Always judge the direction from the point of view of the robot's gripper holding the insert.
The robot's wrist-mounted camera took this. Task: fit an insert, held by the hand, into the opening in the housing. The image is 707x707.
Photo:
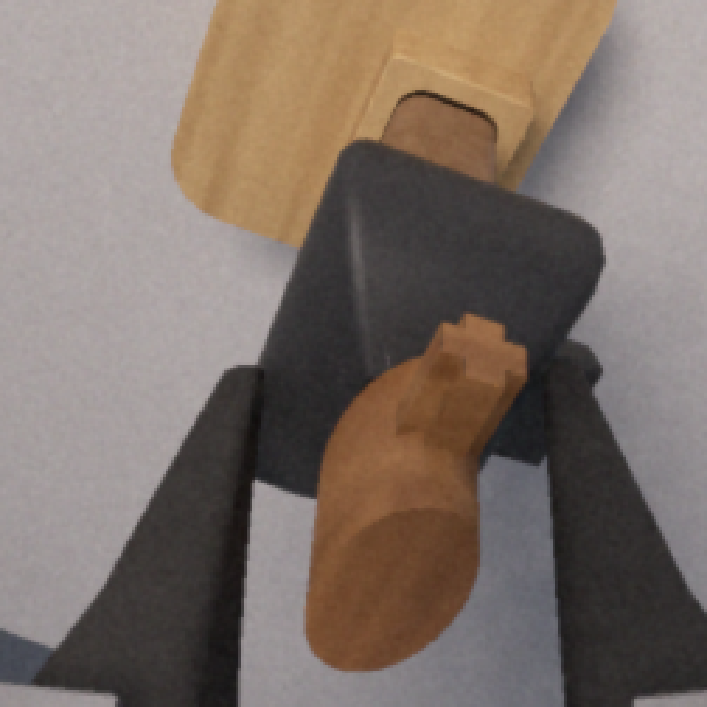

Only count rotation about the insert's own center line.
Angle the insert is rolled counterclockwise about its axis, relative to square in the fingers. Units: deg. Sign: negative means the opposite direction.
-24.3
